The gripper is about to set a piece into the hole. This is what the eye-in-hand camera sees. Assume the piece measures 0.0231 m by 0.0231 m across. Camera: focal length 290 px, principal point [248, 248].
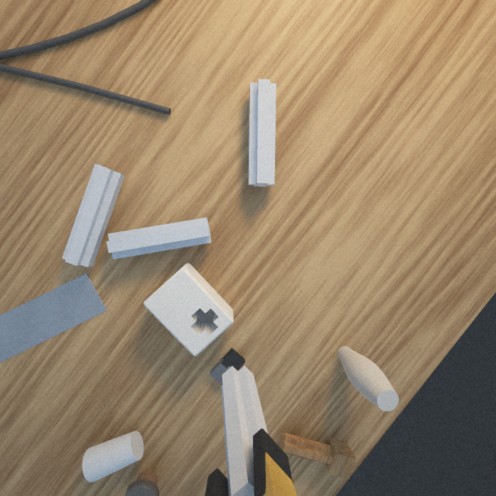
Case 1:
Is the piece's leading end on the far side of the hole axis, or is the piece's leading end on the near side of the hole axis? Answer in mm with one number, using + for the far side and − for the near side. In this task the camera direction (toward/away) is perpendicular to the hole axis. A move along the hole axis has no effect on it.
30.4

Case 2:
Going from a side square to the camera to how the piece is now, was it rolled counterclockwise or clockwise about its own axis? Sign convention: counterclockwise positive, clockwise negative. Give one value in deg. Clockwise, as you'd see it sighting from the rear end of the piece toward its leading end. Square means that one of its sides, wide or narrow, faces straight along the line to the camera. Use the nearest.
33.8

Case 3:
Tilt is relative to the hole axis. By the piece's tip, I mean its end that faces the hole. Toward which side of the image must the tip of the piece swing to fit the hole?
Right

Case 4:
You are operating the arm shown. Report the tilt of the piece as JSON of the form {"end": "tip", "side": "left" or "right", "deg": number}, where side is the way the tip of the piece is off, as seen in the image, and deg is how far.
{"end": "tip", "side": "left", "deg": 4.0}

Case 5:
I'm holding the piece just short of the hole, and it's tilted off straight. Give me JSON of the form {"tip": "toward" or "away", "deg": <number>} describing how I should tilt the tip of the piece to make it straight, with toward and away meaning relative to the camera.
{"tip": "away", "deg": 6.4}

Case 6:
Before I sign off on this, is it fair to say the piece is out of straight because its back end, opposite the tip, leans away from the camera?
Yes

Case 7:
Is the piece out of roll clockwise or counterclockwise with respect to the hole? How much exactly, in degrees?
0.0°

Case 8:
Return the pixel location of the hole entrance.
[204, 321]

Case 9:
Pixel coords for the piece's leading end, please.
[237, 380]

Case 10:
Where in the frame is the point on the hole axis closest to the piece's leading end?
[200, 339]

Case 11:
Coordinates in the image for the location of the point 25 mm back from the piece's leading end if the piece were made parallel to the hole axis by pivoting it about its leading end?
[238, 400]

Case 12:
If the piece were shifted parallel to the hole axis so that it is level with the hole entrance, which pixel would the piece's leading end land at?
[235, 356]
